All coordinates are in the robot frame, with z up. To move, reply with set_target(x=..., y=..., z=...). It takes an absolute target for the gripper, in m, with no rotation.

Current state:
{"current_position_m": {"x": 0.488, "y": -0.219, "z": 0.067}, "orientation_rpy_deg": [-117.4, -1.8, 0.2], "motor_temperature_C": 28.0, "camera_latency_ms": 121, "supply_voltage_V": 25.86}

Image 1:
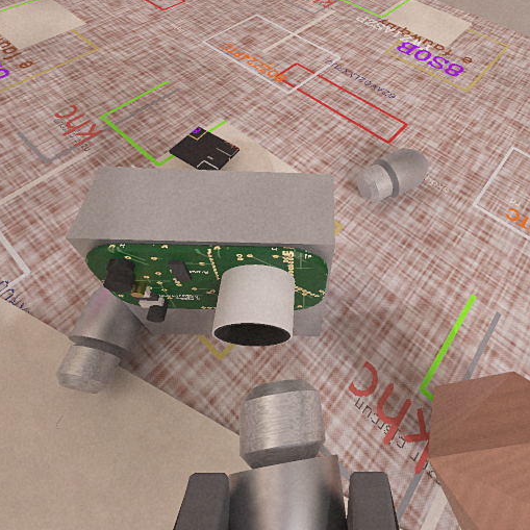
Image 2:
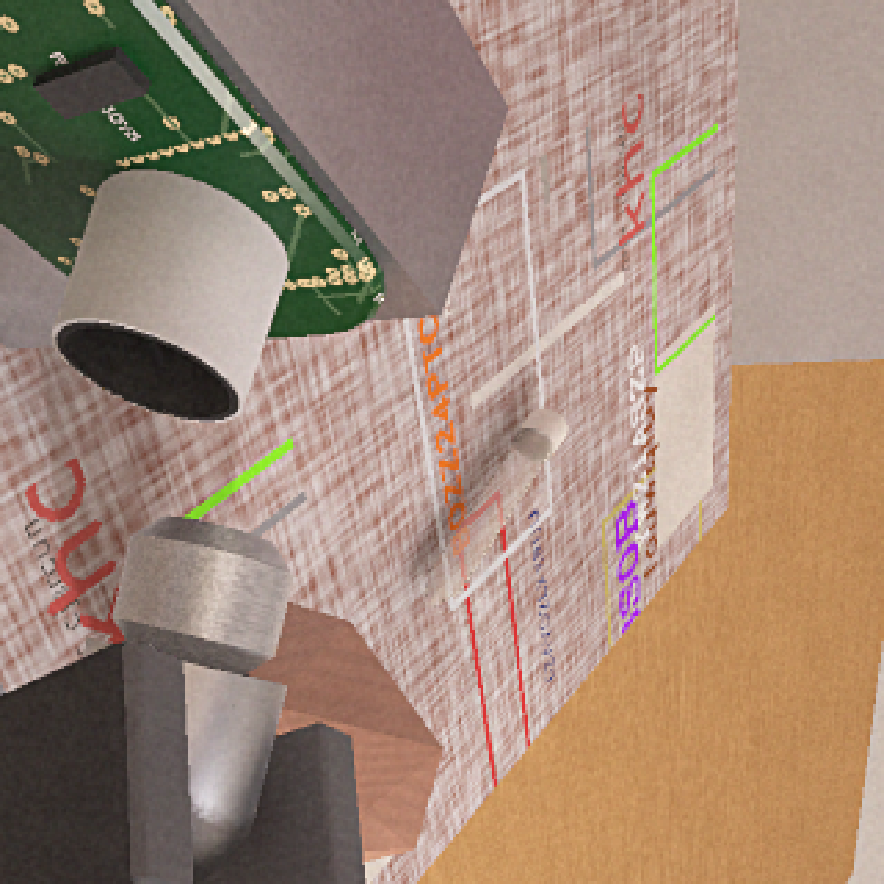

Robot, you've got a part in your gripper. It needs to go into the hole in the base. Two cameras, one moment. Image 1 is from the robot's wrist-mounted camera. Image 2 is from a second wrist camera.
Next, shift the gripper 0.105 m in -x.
set_target(x=0.383, y=-0.219, z=0.067)
